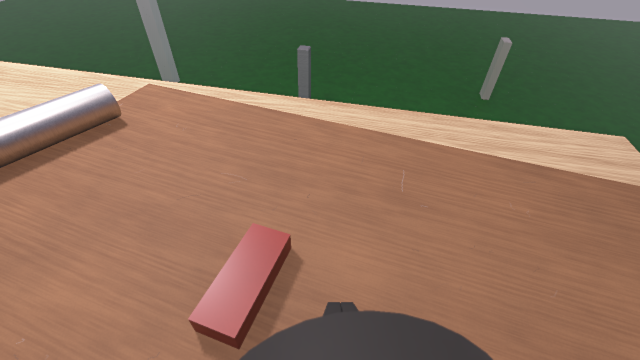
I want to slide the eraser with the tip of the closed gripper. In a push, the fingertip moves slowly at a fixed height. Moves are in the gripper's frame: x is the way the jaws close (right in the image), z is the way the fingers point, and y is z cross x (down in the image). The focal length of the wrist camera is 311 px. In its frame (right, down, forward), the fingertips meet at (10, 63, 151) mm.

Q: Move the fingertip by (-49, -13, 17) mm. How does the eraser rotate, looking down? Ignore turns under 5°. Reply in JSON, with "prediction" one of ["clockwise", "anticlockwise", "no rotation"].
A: {"prediction": "anticlockwise"}

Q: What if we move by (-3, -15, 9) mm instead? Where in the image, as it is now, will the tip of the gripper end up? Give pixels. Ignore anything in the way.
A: (333, 271)
